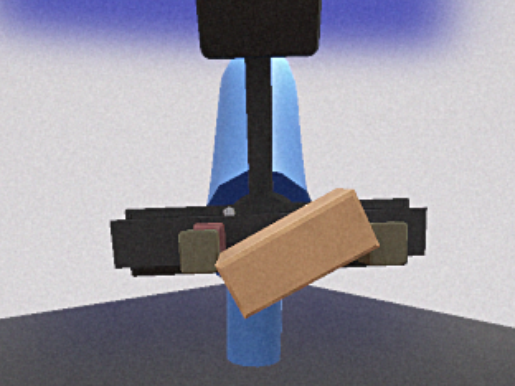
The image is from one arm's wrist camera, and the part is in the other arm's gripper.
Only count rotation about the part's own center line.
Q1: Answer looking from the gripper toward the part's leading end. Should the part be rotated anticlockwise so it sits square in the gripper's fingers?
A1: yes
